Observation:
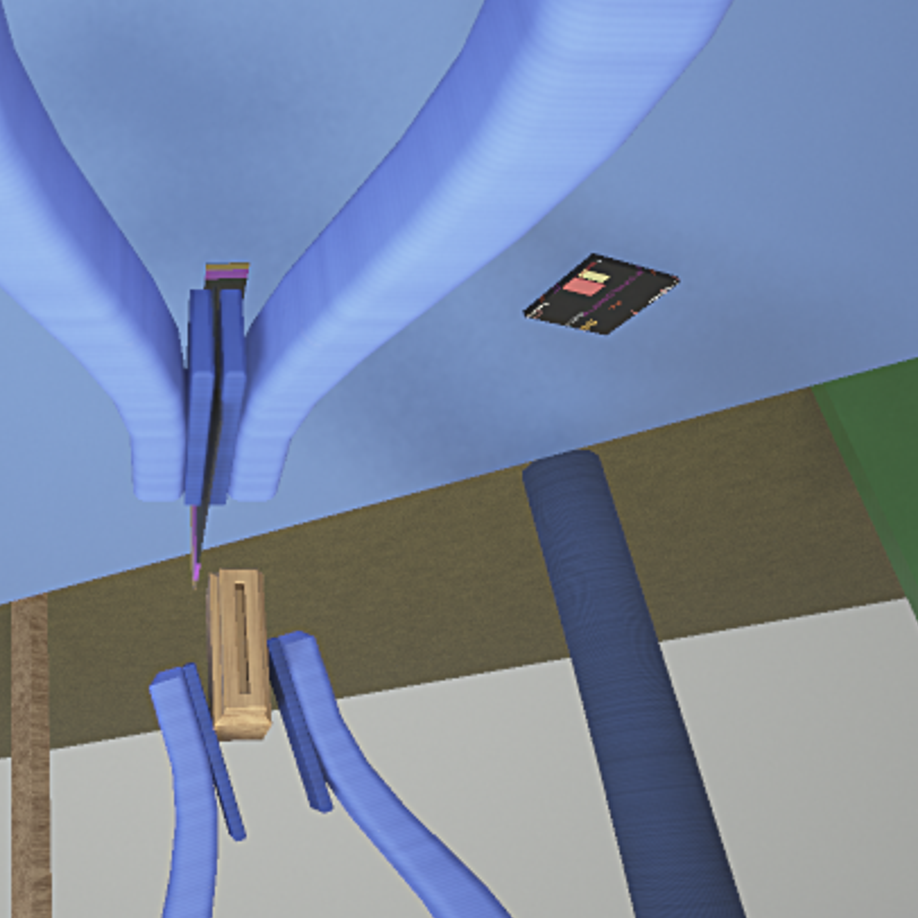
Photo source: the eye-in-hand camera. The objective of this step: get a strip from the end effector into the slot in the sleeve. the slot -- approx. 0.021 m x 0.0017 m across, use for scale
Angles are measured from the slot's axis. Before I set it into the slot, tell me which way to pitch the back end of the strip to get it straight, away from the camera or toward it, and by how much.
Toward the camera by 3°

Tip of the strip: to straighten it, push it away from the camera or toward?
Away

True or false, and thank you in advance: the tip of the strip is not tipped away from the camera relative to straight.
True

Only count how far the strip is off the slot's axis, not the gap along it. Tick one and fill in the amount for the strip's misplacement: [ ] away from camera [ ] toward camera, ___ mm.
Away from camera, 9.1 mm

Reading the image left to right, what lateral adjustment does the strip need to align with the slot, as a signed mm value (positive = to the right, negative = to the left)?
+11.9 mm

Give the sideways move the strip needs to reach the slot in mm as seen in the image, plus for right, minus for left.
+11.9 mm

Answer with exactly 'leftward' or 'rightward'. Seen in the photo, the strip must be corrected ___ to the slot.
rightward
